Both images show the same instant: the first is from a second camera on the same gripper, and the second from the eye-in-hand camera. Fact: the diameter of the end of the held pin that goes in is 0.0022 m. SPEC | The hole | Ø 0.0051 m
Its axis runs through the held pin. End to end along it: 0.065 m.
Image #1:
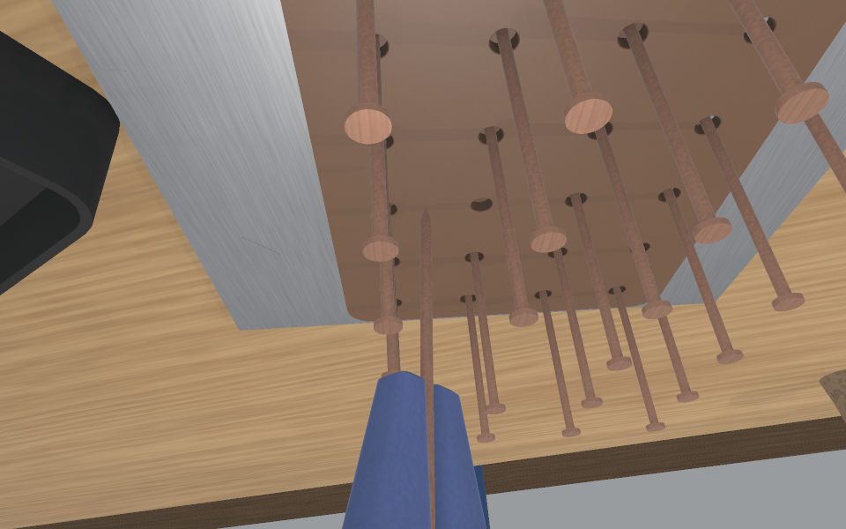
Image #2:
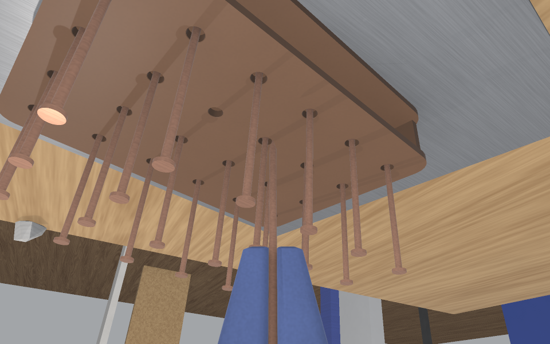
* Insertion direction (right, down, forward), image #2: [0.06, -0.85, 0.53]
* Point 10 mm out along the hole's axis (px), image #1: (486, 239)
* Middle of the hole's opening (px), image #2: (215, 112)
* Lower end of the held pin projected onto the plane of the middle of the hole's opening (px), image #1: (422, 166)

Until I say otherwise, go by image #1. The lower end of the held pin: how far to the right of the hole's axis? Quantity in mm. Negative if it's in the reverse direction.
-12.3

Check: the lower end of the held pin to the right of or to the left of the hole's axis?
Left
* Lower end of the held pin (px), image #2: (272, 140)
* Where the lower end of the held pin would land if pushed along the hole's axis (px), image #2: (274, 113)
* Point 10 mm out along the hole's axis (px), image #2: (211, 136)
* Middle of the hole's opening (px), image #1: (481, 204)
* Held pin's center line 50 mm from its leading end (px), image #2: (272, 297)
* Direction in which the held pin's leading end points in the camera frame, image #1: [0.00, -0.83, 0.56]
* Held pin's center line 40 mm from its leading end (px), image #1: (427, 392)

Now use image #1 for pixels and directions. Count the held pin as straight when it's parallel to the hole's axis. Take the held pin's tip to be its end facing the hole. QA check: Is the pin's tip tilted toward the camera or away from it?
The tip is tilted 2° away from the camera.

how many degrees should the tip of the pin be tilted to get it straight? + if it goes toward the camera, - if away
+2°

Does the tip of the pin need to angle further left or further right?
Further left

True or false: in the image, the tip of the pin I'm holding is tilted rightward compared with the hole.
True
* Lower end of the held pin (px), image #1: (425, 207)

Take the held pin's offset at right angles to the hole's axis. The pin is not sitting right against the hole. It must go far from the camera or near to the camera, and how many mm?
Far from the camera, by 16.1 mm.

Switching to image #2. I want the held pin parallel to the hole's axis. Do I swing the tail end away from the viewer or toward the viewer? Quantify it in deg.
Away, 2°

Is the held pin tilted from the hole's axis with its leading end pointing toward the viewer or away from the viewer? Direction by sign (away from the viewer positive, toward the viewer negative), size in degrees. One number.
+2

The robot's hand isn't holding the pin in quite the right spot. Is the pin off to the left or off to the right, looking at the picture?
It's off to the right.
